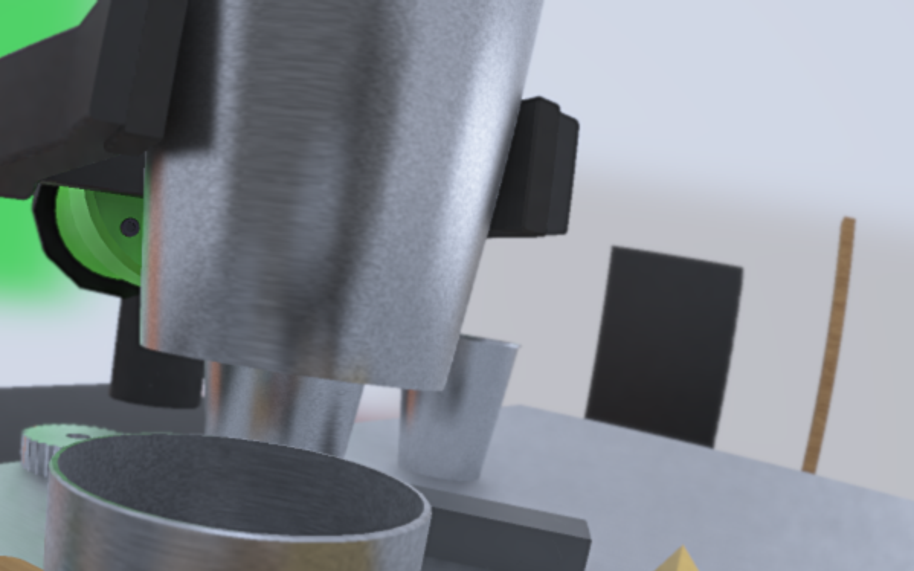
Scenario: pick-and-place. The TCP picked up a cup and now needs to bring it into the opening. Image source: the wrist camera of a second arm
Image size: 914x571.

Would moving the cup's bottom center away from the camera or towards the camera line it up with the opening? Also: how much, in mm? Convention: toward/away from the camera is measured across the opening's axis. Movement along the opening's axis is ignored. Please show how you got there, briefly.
Bottom at [292, 364], opening at [242, 474]
Gap along the axis ≈ 18.5 mm
Pushed straight in, it lands at [277, 468]
Its miss has a component of 10.6 px away from the camera
Scale that way ≈ 1.35 px/mm
Offset = 10.6 / 1.35 = 7.9 mm
=> 7.9 mm towards
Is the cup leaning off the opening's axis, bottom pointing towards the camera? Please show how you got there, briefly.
If it were straight, the cup would be seen about 85° from end-on
It's seen about 87° from end-on
Its tail end leans 87 - 85 = 2° away from the camera, so its bottom points towards the camera
=> Yes
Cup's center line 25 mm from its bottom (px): [314, 219]
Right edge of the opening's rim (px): [421, 498]
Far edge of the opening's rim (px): [250, 440]
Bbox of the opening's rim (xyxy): [58, 433, 423, 536]
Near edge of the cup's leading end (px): [295, 374]
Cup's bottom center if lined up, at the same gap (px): [256, 363]
